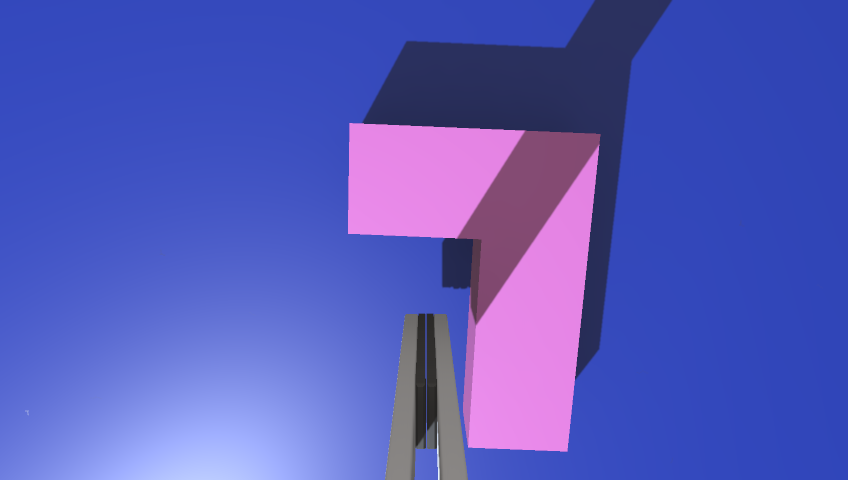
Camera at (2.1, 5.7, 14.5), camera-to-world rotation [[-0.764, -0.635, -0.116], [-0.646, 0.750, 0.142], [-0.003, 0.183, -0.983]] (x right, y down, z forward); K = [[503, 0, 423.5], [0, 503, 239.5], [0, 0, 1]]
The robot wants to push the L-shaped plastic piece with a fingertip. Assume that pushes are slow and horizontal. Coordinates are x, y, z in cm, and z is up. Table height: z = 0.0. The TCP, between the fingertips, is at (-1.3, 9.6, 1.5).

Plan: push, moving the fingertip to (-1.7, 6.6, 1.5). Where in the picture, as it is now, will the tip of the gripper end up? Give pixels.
(512, 265)

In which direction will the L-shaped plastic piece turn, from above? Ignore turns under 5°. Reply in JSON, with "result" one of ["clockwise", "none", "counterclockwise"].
{"result": "counterclockwise"}
